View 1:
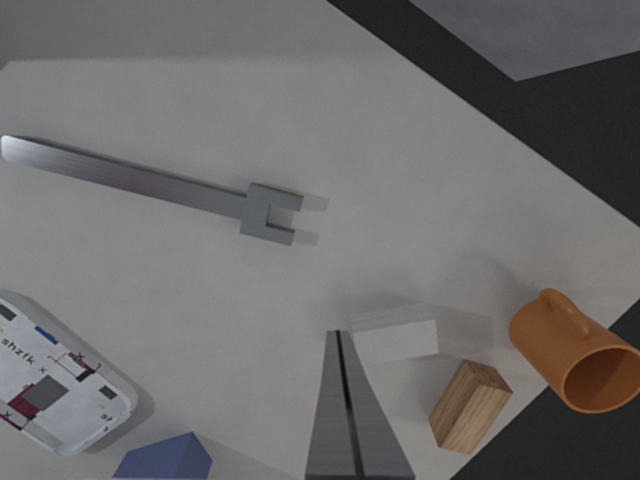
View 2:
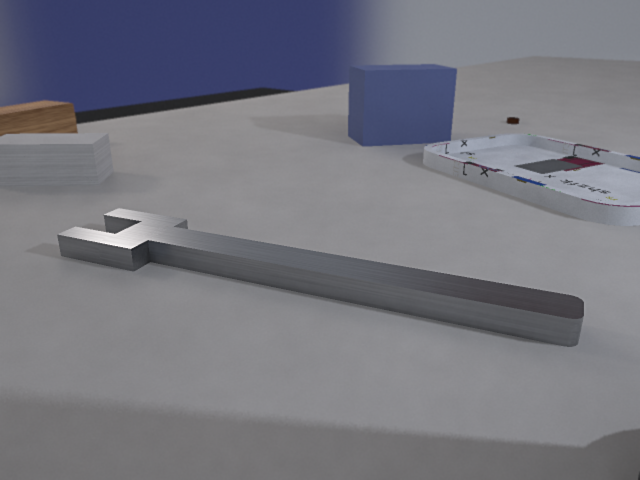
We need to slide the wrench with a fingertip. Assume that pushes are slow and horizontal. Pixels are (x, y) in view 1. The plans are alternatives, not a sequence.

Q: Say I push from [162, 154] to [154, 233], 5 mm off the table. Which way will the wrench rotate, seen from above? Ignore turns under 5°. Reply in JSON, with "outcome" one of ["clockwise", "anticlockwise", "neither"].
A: {"outcome": "anticlockwise"}

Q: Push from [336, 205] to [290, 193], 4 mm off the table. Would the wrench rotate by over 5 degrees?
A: No

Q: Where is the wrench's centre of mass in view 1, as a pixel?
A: [172, 188]

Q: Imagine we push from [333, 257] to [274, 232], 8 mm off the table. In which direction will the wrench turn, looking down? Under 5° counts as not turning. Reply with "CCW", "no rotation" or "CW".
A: no rotation

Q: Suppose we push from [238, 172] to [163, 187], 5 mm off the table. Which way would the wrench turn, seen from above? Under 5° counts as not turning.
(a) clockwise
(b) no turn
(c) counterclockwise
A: b
